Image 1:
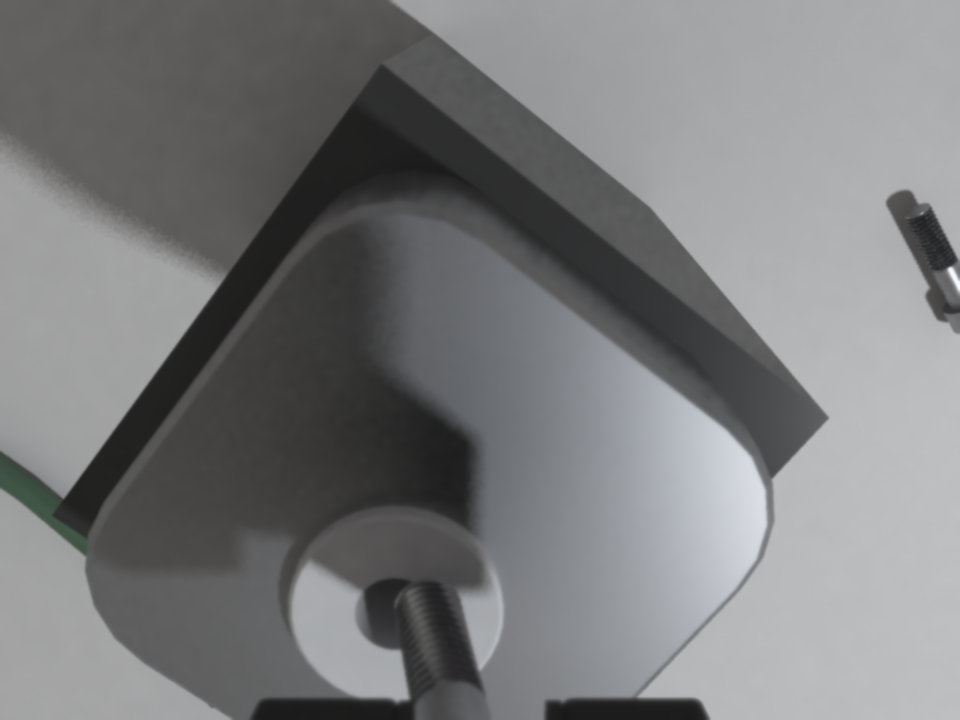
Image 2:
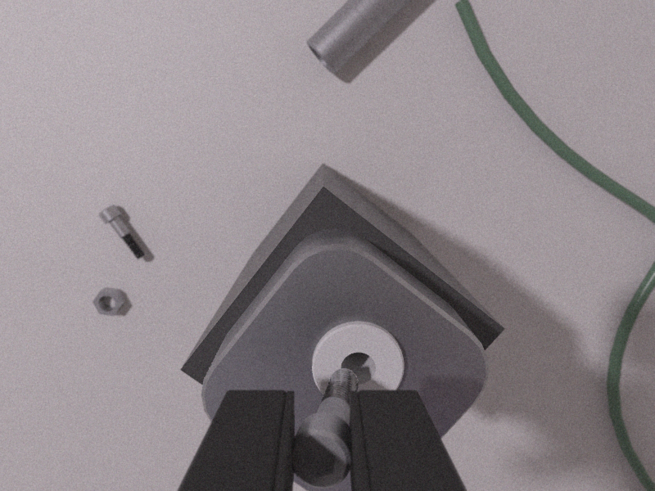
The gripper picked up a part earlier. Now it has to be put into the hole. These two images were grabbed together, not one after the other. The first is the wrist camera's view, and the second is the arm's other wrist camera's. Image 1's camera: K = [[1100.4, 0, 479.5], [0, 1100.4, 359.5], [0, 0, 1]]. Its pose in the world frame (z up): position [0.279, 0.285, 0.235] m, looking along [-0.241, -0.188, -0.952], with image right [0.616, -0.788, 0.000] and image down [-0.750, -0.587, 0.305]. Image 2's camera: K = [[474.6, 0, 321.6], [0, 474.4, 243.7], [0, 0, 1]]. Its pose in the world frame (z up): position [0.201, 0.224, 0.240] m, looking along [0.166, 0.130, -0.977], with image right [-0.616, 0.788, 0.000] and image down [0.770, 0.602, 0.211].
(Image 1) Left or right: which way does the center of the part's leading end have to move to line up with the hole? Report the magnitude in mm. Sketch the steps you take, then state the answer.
Tip at (426, 604), hole at (395, 614)
Gap along the axis ≈ 1.8 mm
Pushed straight in, it lands at (427, 594)
Its miss has a component of 29.7 px right
Scale that way ≈ 11.17 px/mm
Offset = 29.7 / 11.17 = 2.7 mm
Final answer: Left, 2.7 mm

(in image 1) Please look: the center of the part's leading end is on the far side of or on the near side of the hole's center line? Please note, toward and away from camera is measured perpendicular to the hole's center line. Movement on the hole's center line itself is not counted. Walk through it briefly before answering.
Image 1: tip at (426, 604), hole at (395, 614)
Image 2: tip at (344, 381), hole at (358, 368)
Let g be the gap along the axis, d the offset away from image 1's camera, and s the offset to the right in image 1
s ≈ 2.7 mm
In image 1 it looks -1.2 mm out along the axis: 0.52 g + 0.86 d - 0.02 s = -1.2
In image 2 it looks 2.2 mm out along the axis: 0.46 g - 0.85 d - 0.25 s = 2.2
Solving: g = 1.8 mm, d = -2.4 mm
Final answer: Near side

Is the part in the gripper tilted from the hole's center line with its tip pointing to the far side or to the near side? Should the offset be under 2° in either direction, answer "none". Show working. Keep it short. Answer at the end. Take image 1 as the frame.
Tip at (426, 604)
10 mm back along its center line: (443, 679)
If it were straight, that would be at (421, 669)
The difference has a component of 8.3 px to the far side
At about 10.9 px/mm, that's 8.3 / 10.9 = 0.8 mm
Its rear end leans asin(0.8 / 10) = 5° that way, so its tip points to the near side
Final answer: Near side
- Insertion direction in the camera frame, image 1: [0.00, -0.31, 0.95]
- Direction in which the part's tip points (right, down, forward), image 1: [-0.17, -0.39, 0.90]
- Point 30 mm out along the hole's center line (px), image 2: (373, 462)
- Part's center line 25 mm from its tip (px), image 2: (324, 444)
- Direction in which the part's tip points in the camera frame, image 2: [0.17, -0.11, 0.98]
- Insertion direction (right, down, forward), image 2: [0.00, -0.21, 0.98]
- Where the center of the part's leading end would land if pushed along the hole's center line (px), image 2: (344, 377)

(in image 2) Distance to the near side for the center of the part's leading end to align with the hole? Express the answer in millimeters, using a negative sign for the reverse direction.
1.7
